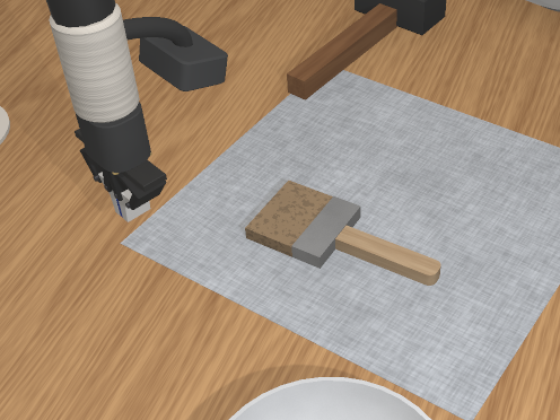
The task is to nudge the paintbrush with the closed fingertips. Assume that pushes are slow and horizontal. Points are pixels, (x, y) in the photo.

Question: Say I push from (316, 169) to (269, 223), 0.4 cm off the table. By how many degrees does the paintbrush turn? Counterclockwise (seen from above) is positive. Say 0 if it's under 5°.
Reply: 33
